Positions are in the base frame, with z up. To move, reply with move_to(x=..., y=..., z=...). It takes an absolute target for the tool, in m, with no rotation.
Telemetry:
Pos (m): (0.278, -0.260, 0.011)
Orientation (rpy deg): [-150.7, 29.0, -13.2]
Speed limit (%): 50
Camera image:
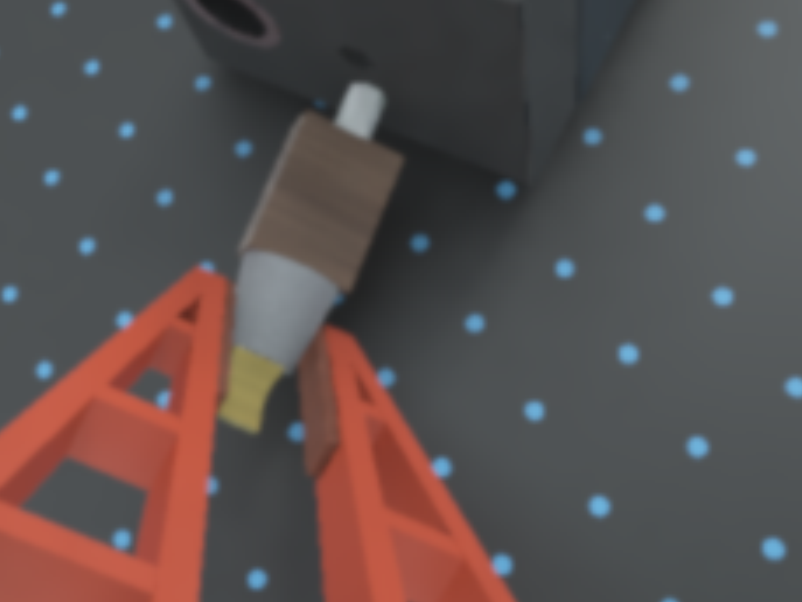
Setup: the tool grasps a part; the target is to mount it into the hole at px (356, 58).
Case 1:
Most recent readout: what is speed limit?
50%
